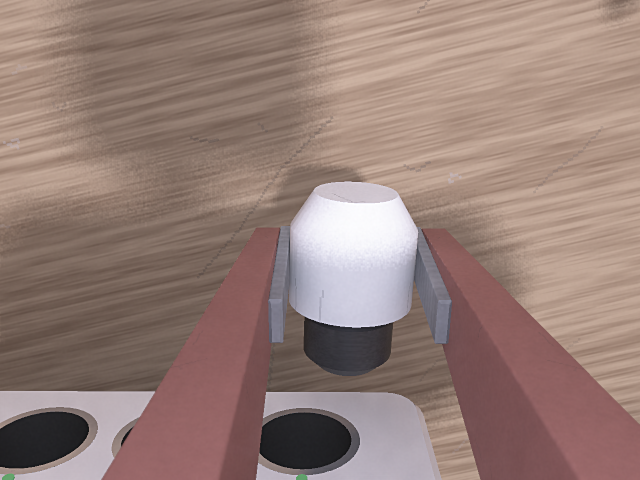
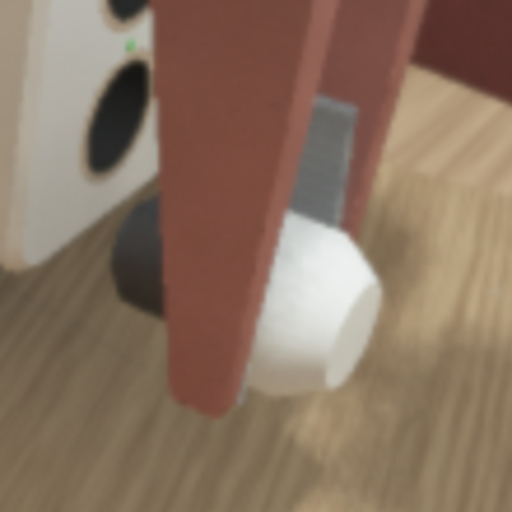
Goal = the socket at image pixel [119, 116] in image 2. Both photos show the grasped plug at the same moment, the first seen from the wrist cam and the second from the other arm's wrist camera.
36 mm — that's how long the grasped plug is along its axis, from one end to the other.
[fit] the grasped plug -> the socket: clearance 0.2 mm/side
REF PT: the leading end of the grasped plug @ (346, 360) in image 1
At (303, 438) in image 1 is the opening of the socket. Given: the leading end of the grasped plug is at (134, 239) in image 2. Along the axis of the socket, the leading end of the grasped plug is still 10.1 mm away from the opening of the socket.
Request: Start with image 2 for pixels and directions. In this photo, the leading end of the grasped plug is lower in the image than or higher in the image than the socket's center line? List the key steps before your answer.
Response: Tip at (134, 239), socket at (119, 116)
Gap along the axis ≈ 10.1 mm
Pushed straight in, it lands at (77, 214)
Its miss has a component of 106.0 px down in the image
Scale that way ≈ 6.67 px/mm
Offset = 106.0 / 6.67 = 15.9 mm
Answer: Lower
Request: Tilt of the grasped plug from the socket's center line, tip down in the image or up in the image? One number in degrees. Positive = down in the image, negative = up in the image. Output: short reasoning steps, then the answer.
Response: Tip at (134, 239)
30 mm back along its center line: (313, 317)
If it were straight, that would be at (314, 321)
The difference has a component of 3.2 px up in the image
At about 7.14 px/mm, that's 3.2 / 7.14 = 0.4 mm
Its back end leans asin(0.4 / 30) = 1° that way, so its tip points down in the image
Answer: 1
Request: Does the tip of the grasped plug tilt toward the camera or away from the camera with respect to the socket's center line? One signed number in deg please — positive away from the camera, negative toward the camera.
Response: 3
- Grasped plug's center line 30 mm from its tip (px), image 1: (354, 224)
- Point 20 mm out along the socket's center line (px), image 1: (303, 345)
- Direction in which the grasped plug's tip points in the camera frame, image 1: [-0.04, 0.94, 0.33]
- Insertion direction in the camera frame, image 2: [-0.82, -0.35, 0.45]
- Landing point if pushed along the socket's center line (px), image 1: (345, 402)
